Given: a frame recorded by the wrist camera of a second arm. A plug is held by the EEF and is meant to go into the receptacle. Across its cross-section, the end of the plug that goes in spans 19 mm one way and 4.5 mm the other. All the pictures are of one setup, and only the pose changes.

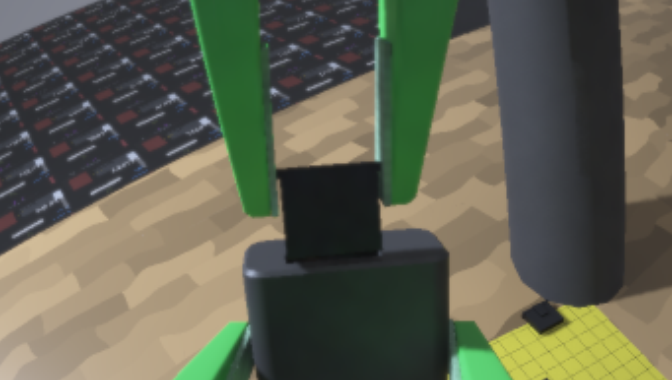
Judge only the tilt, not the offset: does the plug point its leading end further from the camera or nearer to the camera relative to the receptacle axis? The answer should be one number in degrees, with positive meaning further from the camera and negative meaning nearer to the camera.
-10
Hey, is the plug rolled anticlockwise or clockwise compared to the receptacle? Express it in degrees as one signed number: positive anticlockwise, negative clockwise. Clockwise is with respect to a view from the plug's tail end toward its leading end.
2
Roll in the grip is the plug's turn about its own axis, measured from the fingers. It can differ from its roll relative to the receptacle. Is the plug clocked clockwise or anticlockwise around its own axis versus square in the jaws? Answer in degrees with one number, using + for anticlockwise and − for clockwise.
0
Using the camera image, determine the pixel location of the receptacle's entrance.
[333, 255]

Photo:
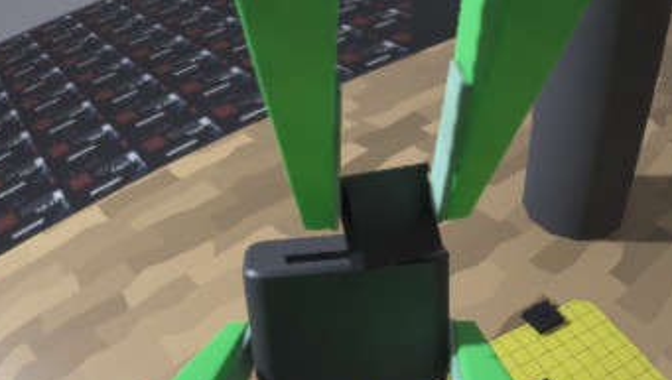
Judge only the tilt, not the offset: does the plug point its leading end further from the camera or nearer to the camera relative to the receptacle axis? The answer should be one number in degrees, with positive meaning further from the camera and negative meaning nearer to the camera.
-16
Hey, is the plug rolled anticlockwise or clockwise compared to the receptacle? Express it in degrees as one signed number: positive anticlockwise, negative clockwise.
27
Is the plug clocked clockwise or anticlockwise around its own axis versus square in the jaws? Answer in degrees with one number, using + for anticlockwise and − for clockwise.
26
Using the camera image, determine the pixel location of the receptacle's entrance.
[333, 255]

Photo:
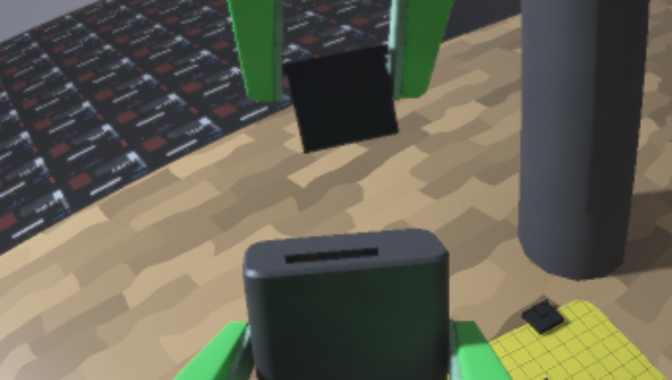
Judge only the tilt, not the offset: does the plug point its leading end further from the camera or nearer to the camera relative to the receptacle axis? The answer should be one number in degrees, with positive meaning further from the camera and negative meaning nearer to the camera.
1
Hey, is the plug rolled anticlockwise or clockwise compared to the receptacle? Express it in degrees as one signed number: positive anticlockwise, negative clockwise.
0
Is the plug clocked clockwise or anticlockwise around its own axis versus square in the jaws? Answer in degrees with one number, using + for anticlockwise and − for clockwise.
0
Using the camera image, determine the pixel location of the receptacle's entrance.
[333, 255]

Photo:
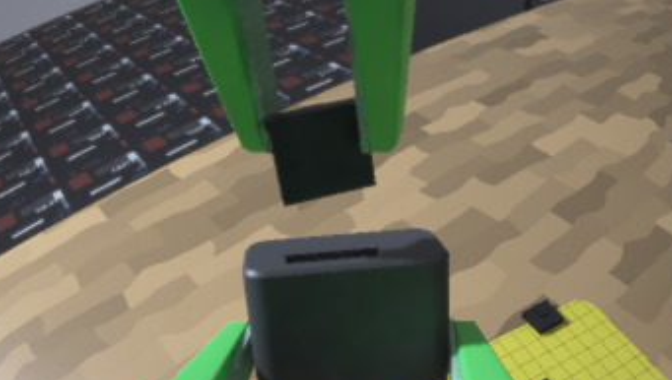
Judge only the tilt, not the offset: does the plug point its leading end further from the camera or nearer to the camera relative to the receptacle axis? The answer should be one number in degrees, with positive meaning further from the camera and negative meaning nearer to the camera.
6
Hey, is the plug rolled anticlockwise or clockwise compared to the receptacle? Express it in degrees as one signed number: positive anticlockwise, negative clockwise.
6
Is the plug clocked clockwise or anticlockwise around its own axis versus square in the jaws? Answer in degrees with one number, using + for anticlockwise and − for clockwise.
29
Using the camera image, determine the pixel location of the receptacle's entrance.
[333, 255]
